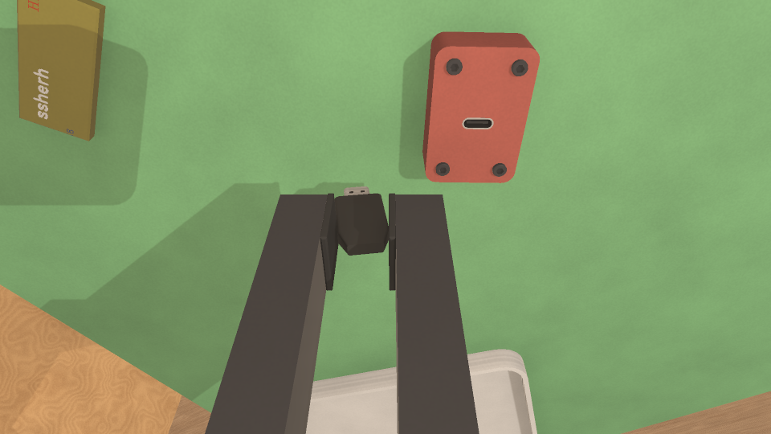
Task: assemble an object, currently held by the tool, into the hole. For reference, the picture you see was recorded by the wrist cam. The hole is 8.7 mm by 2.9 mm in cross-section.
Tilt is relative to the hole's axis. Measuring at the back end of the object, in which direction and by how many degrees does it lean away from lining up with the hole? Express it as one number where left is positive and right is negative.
-8°

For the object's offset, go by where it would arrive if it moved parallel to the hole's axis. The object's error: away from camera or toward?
Away from the camera.

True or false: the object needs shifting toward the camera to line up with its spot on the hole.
True

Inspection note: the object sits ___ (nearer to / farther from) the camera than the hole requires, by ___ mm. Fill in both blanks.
Farther from, 16.9 mm

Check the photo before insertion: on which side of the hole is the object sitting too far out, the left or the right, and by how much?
The left, 40.7 mm

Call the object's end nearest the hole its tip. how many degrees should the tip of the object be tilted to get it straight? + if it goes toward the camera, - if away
+2°

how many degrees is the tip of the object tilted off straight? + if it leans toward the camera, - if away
-2°

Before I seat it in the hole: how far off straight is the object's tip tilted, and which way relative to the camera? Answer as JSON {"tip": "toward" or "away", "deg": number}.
{"tip": "away", "deg": 2}
